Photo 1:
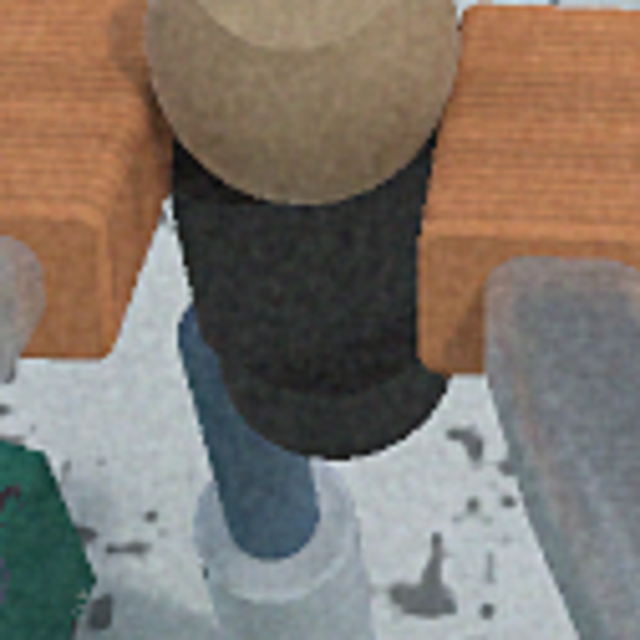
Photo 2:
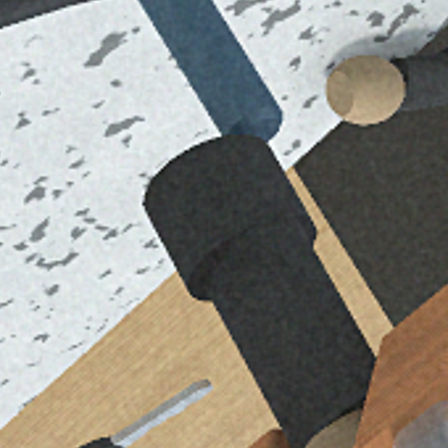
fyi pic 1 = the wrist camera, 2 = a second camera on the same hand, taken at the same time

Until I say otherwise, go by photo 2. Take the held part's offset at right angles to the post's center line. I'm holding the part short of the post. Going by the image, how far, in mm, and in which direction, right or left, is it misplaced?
6.7 mm, left

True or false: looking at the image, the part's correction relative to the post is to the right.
True

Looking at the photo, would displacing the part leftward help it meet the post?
No

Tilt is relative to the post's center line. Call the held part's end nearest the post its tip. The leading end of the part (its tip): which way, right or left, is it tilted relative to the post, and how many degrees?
Right, 2°

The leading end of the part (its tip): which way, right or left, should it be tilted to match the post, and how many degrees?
Left, 2°

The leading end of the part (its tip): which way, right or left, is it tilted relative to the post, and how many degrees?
Right, 2°

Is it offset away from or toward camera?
Away

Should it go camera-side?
Yes.
